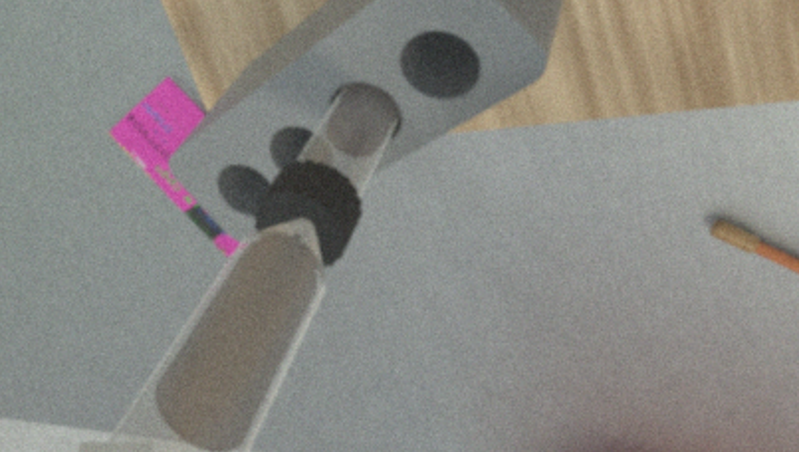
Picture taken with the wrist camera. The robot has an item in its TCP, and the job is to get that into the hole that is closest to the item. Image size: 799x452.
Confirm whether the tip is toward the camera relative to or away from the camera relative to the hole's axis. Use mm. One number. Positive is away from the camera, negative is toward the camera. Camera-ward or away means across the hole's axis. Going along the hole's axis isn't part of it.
6.6
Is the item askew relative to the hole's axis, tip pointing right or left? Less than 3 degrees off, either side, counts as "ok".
ok
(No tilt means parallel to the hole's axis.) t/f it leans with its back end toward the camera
true
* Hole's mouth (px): (438, 66)
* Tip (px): (303, 228)
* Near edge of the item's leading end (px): (307, 220)
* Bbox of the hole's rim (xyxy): [399, 32, 479, 100]
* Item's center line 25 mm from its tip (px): (267, 293)
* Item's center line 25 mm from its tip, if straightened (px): (262, 302)
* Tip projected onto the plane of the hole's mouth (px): (393, 67)
